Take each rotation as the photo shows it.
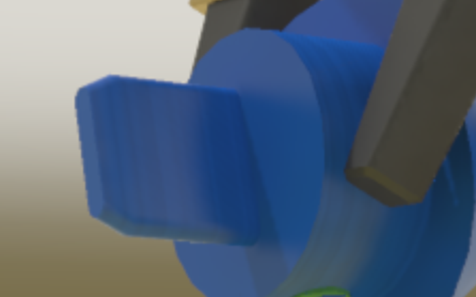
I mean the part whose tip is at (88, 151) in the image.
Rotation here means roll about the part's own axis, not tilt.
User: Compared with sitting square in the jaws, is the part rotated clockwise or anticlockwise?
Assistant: Anticlockwise

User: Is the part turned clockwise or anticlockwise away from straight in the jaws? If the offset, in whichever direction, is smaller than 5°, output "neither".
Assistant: Anticlockwise
